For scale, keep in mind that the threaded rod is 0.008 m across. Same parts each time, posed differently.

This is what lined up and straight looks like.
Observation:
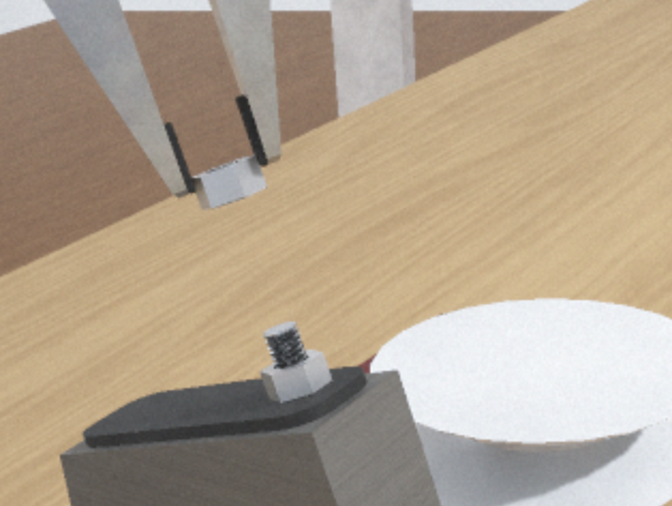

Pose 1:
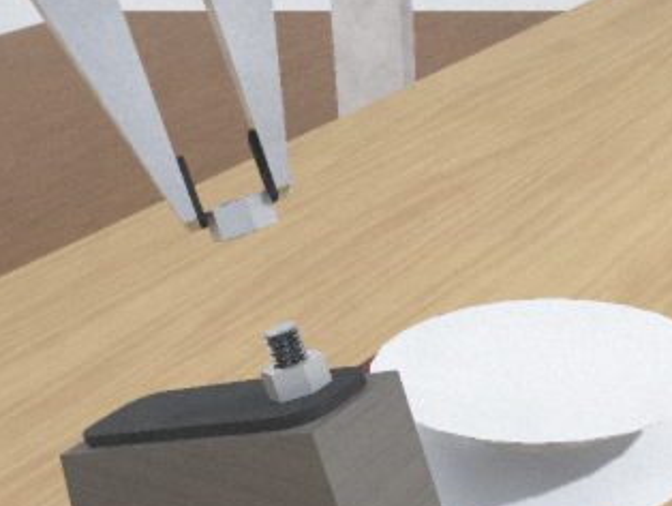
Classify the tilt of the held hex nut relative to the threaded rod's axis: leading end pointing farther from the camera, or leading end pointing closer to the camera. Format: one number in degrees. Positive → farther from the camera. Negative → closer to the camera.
-2.8
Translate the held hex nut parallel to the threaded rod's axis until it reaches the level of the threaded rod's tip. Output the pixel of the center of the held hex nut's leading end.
(278,326)

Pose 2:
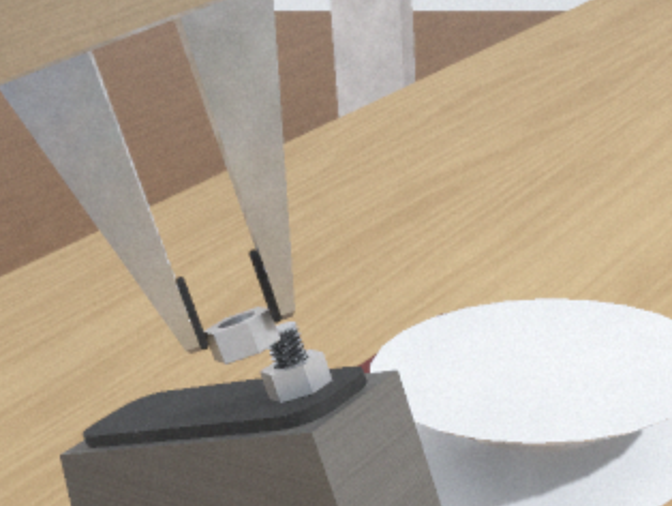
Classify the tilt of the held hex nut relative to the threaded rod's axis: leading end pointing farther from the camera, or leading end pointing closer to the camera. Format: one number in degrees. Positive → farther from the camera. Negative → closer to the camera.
0.0
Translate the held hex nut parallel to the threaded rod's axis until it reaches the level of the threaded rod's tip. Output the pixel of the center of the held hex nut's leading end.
(248,352)
